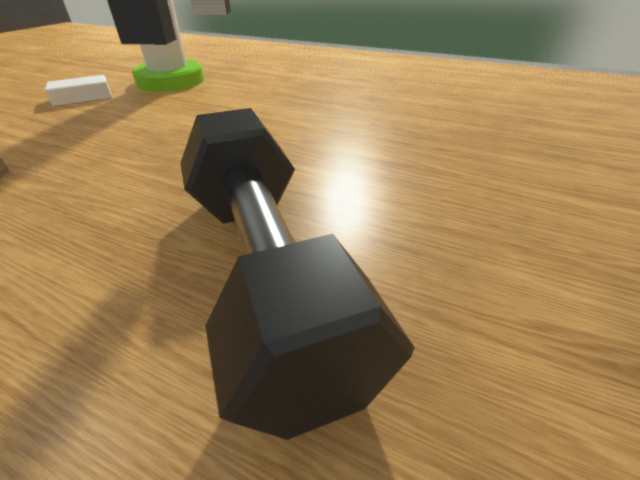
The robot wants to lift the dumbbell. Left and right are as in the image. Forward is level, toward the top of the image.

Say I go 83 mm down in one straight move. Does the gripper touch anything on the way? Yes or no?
Yes
